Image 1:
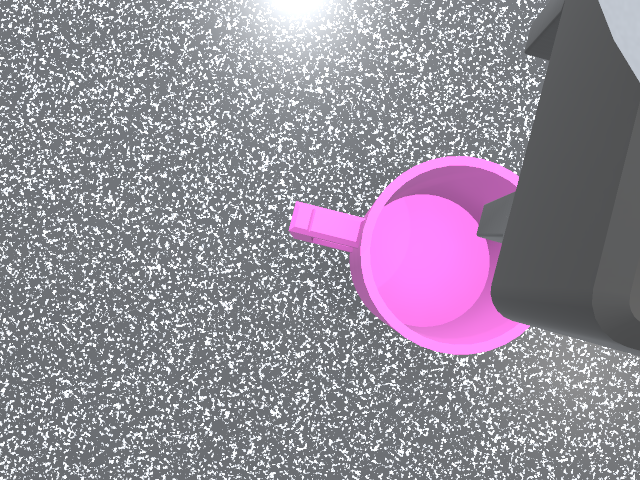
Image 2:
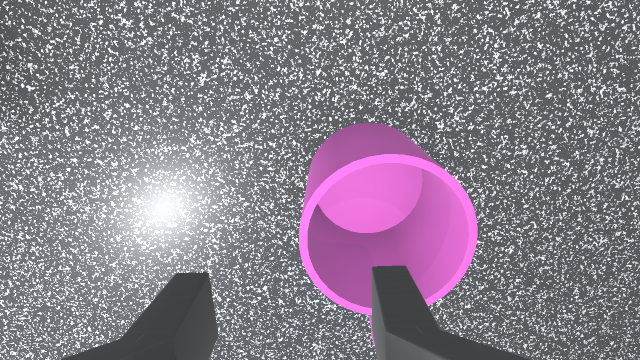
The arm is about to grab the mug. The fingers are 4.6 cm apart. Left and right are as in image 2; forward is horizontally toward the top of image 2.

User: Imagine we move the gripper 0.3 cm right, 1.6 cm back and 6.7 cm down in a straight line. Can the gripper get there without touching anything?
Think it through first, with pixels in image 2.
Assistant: Path of the gripper's tip: (292, 303) to (311, 246)
Height above the table: 12.6 cm to 6.0 cm
Nothing is in the way.
Answer: Yes
